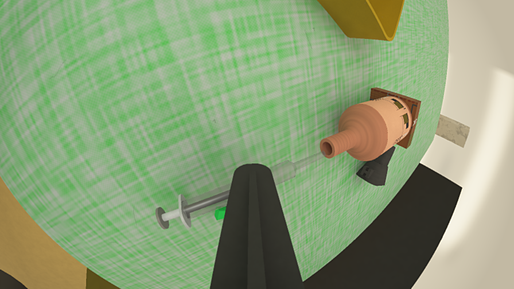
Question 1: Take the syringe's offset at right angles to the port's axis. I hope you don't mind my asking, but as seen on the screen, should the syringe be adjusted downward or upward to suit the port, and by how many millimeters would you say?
Upward, 2.1 mm
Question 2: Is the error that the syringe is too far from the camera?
Yes
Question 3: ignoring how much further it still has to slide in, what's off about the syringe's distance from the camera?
it's too far
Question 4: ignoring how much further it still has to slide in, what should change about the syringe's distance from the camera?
make it closer
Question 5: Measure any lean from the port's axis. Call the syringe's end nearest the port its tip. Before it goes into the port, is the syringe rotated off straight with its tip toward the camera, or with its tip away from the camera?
It's rotated with its tip toward the camera.
